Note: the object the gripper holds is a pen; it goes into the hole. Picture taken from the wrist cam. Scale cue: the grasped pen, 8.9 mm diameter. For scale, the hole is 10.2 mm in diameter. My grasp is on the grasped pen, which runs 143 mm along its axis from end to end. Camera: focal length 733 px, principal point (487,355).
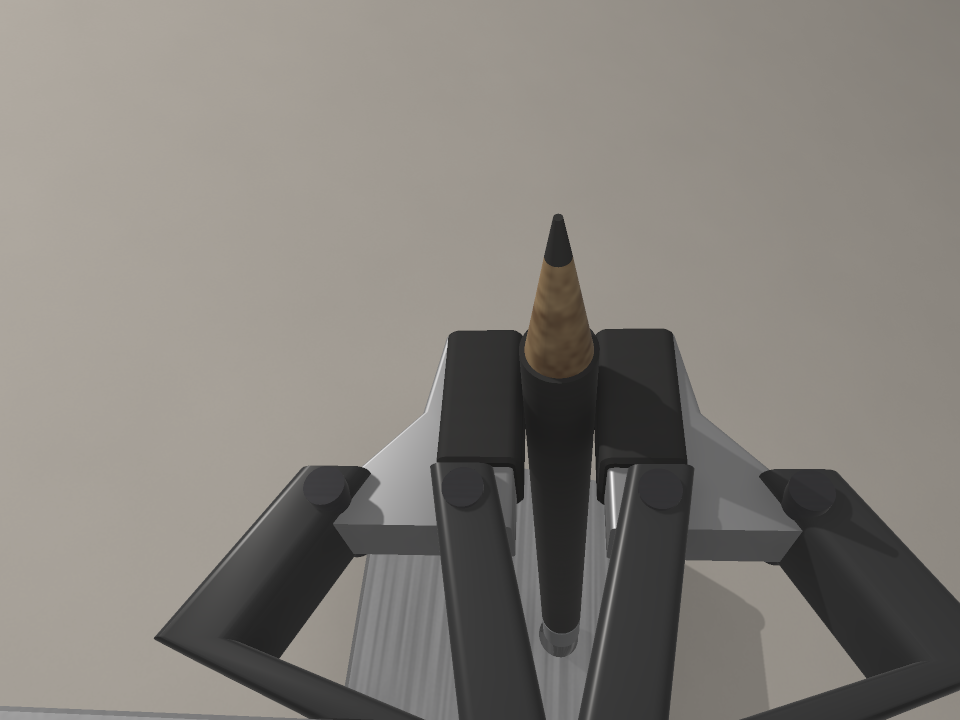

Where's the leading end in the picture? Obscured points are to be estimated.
(561,629)
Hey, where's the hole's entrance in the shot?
(558,635)
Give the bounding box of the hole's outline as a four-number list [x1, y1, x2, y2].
[539, 614, 577, 657]
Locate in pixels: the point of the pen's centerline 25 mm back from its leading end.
(561,600)
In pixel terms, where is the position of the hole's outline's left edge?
(539,634)
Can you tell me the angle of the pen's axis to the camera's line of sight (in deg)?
14
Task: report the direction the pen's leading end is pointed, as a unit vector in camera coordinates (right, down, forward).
[0.08, 0.56, 0.82]
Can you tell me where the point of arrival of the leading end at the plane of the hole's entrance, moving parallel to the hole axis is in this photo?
(558,631)
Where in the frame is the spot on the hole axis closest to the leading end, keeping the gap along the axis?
(561,633)
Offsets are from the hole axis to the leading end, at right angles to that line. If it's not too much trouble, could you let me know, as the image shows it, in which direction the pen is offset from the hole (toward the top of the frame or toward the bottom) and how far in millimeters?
Toward the top of the frame, 1 mm
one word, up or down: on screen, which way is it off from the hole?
up
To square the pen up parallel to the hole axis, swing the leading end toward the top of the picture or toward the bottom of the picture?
up
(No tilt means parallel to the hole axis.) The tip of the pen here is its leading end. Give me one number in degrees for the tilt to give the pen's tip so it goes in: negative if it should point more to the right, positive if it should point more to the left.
+18°
